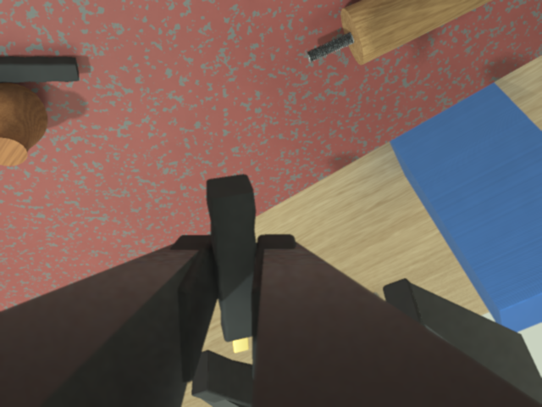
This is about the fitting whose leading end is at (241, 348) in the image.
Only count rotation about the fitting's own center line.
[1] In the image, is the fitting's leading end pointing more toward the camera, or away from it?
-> Away
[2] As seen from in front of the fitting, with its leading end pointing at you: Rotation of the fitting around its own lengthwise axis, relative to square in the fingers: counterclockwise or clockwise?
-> Clockwise
